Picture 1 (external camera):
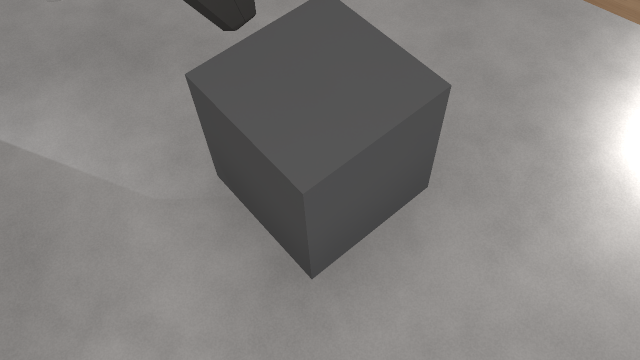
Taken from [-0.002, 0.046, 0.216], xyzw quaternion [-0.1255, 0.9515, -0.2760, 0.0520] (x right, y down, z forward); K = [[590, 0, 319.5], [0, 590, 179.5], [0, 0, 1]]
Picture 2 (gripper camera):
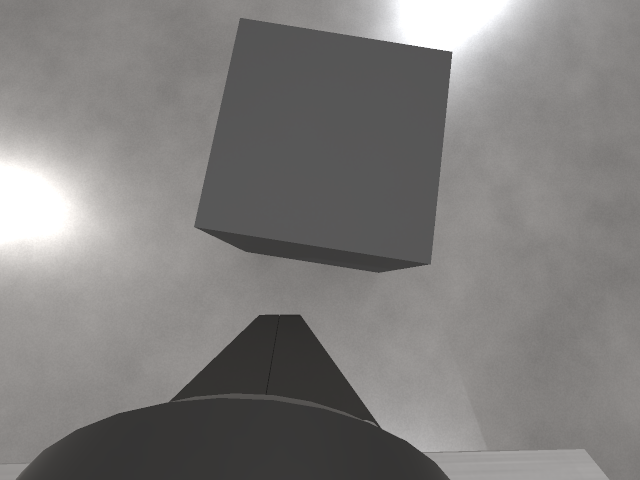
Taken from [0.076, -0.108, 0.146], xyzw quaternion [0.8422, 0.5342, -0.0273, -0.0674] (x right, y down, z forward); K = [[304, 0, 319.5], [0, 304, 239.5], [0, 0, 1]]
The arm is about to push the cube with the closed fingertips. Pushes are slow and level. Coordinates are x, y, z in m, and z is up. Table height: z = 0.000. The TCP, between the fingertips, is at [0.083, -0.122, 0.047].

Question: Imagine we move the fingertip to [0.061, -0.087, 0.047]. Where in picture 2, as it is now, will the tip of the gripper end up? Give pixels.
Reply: [349, 216]

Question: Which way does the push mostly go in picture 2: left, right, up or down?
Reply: up

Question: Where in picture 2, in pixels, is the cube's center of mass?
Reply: [325, 174]

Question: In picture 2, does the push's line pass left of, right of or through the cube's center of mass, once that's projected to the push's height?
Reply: Right of it

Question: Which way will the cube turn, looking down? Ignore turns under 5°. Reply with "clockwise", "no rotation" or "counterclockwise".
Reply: counterclockwise

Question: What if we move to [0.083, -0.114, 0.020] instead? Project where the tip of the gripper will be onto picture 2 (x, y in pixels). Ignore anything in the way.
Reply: [304, 307]

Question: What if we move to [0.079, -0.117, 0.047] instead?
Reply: [288, 305]

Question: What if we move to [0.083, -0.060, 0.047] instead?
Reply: [449, 242]

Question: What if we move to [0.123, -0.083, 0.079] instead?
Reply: [515, 442]
